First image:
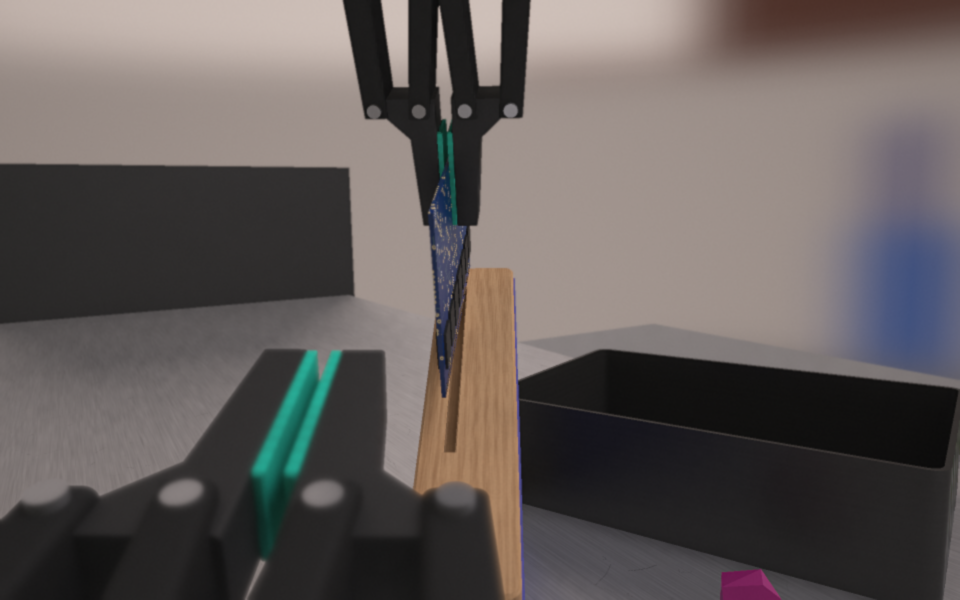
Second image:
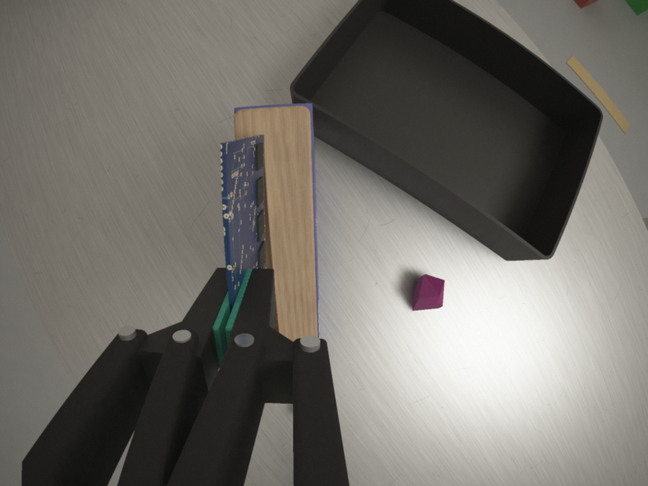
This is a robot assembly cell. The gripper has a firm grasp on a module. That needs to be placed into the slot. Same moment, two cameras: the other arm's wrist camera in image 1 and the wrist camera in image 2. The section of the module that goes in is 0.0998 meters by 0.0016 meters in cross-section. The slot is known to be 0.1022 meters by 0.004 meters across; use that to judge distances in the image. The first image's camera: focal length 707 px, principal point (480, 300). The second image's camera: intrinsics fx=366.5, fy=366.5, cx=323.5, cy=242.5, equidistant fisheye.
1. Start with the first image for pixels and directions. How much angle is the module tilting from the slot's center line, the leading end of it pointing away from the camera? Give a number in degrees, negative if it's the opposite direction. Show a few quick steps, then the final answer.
If it were straight, the module would be seen about 54° from end-on
It's seen about 59° from end-on
Its tail end leans 59 - 54 = 5° away from the camera, so its leading end points towards the camera
Answer: -5
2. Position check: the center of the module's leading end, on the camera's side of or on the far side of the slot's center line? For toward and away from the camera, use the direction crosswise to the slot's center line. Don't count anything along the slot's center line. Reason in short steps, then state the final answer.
The first image: leading end at (458, 322), slot at (456, 357)
The second image: leading end at (263, 244), slot at (266, 251)
Let g be the gap along the axis, d the offset away from the first image's camera, and s the offset to the right in the first image
s ≈ 1.5 mm
In the first image it looks 14.3 mm out along the axis: 0.78 g + 0.63 d = 14.3
In the second image it looks -2.7 mm out along the axis: 0.43 g - 0.82 d - 0.37 s = -2.7
Solving: g = 11.4 mm, d = 8.6 mm
Answer: far side
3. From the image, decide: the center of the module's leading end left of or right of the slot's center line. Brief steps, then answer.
Leading end at (458, 322), slot at (456, 357)
Gap along the axis ≈ 11.4 mm
Pushed straight in, it lands at (459, 344)
Its miss has a component of 3.6 px right
Scale that way ≈ 2.44 px/mm
Offset = 3.6 / 2.44 = 1.5 mm
Answer: right
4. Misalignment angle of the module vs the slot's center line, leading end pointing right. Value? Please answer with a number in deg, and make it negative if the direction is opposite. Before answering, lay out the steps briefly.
Leading end at (458, 322)
30 mm back along its center line: (454, 256)
If it were straight, that would be at (454, 259)
The difference has a component of 0.5 px right
At about 2.61 px/mm, that's 0.5 / 2.61 = 0.2 mm
Its tail end leans asin(0.2 / 30) = 0° that way
Answer: 0
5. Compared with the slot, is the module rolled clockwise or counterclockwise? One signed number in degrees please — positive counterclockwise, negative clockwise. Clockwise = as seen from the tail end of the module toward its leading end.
-3
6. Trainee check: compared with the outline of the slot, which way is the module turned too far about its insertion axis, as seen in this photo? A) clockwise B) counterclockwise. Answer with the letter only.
A
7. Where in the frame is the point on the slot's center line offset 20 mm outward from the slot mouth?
(454, 317)
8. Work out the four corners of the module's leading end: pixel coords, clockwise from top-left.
(466, 269), (469, 269), (447, 393), (442, 393)
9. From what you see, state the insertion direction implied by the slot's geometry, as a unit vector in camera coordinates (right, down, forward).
[0.03, 0.82, 0.56]
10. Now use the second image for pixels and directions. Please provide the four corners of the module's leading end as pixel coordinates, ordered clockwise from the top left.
(260, 140), (264, 140), (269, 331), (266, 331)
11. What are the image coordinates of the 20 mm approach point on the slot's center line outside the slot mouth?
(261, 269)
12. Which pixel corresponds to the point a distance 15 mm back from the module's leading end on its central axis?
(259, 255)
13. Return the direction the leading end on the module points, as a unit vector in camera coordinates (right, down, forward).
[-0.02, -0.32, 0.95]
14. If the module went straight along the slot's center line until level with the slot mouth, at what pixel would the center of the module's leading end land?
(266, 235)
